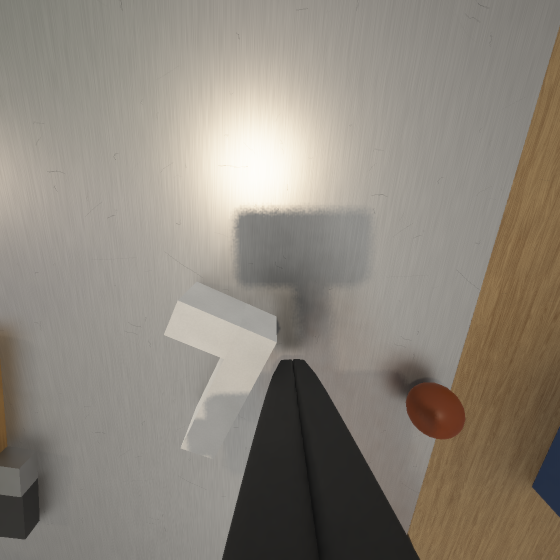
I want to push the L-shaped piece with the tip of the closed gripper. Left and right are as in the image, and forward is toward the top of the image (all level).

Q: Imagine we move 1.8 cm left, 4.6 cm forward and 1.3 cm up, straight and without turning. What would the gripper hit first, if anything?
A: The L-shaped piece
